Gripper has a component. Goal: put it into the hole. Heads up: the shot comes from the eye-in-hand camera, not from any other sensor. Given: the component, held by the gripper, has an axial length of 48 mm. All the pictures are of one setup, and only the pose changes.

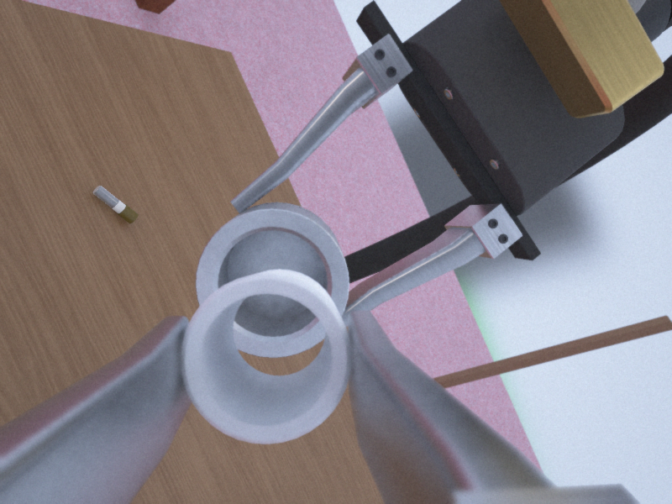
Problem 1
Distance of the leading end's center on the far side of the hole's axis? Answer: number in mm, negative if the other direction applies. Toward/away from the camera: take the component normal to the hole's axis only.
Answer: +6.2

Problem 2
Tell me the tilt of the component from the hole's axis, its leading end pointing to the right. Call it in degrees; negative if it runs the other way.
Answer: +3
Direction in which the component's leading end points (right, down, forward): [-0.05, 0.01, 1.00]

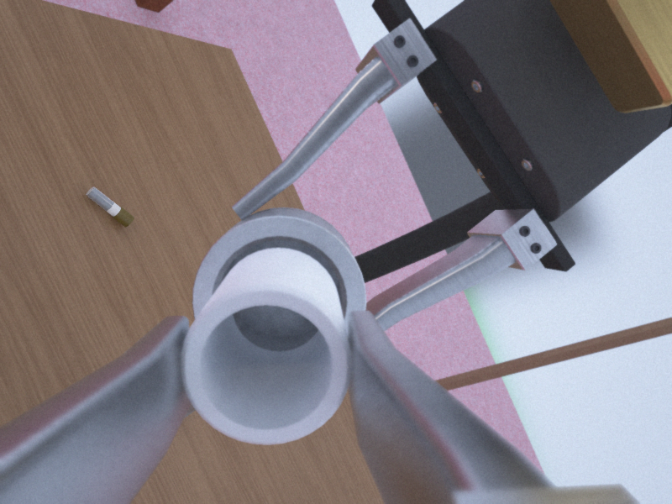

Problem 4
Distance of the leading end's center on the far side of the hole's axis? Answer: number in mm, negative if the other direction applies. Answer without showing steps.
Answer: 0.0

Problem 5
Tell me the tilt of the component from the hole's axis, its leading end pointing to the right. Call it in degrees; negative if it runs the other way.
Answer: 0
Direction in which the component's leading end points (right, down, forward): [-0.05, -0.17, 0.98]

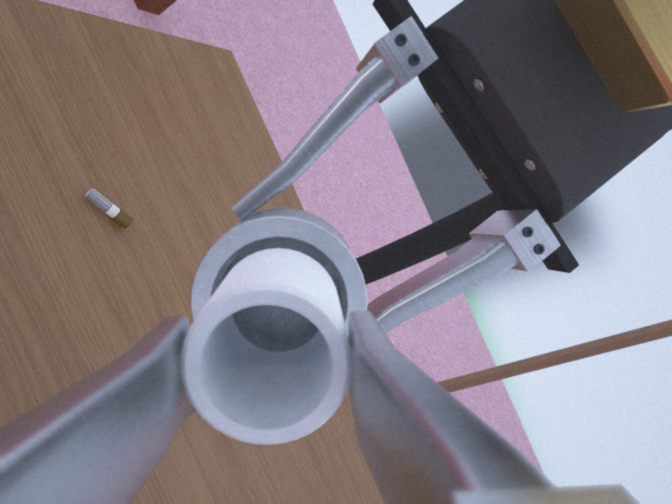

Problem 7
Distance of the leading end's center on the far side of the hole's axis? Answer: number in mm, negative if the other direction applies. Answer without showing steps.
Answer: +0.3

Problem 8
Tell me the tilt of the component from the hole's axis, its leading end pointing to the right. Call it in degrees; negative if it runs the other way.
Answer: 0
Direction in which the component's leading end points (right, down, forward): [-0.06, -0.17, 0.98]

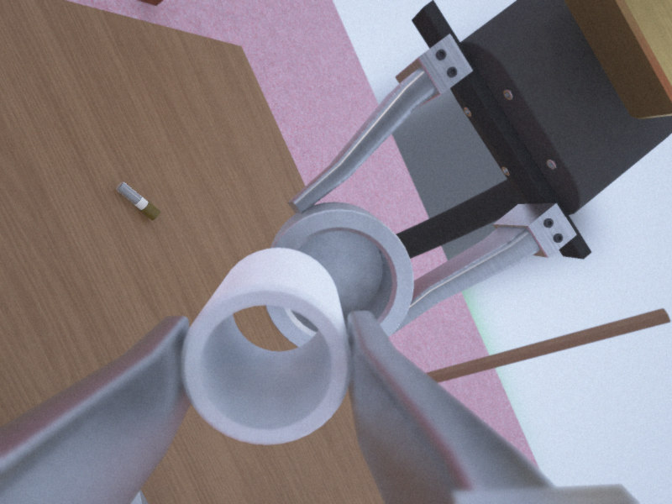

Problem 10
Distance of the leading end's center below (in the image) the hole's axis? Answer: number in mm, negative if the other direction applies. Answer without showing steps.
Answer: -0.5

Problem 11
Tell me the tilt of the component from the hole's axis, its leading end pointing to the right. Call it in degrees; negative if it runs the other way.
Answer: +1
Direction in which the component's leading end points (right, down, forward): [-0.05, -0.17, 0.98]

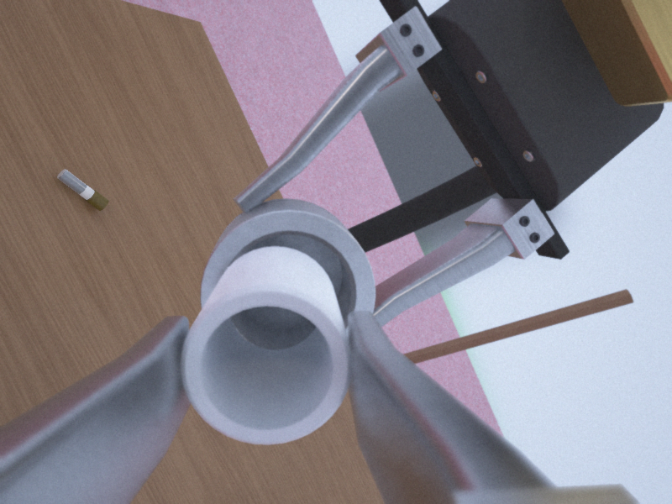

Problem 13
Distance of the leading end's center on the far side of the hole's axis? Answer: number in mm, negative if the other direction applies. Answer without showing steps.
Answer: +1.1

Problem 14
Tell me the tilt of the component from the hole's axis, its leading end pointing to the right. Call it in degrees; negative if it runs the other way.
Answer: +2
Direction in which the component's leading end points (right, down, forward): [-0.08, -0.19, 0.98]

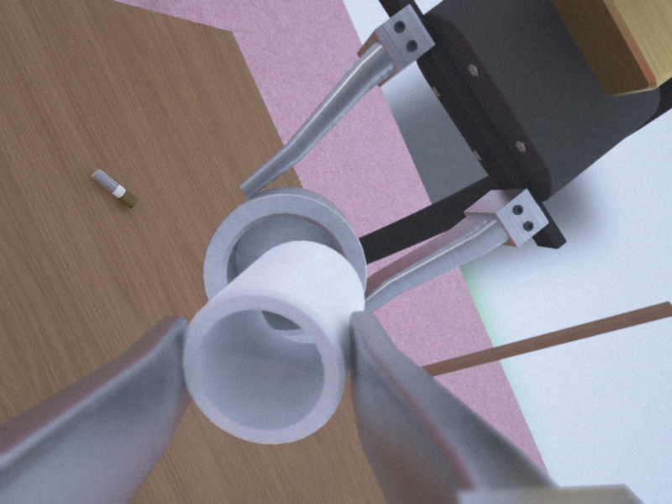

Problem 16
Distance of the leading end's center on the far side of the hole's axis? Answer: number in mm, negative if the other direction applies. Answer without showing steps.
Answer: +2.5

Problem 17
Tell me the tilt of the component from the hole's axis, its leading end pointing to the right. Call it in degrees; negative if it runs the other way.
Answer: +11
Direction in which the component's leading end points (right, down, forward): [0.14, -0.24, 0.96]

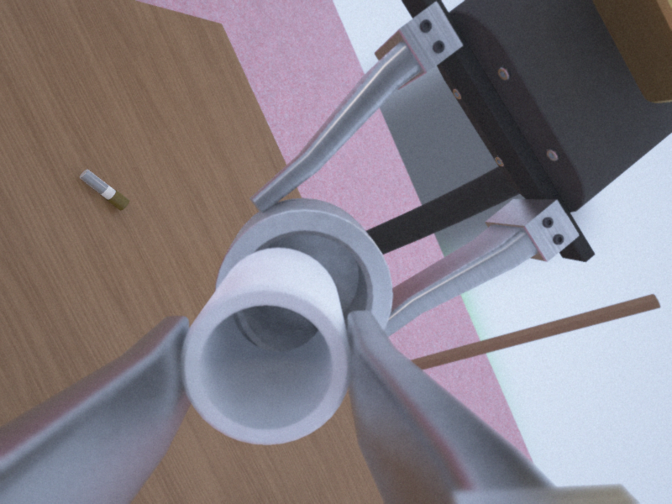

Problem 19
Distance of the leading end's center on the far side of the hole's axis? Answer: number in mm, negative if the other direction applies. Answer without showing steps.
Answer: +2.6

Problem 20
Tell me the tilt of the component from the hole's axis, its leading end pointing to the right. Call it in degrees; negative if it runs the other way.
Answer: +2
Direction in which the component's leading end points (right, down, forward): [-0.05, -0.17, 0.98]

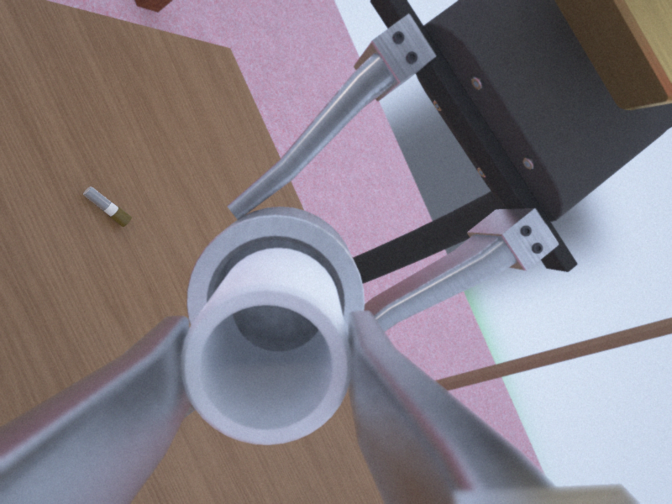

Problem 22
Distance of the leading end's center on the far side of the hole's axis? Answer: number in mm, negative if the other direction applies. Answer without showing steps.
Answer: +0.4

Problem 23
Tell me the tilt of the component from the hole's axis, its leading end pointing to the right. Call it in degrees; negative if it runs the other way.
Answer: 0
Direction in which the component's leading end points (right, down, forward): [-0.06, -0.17, 0.98]
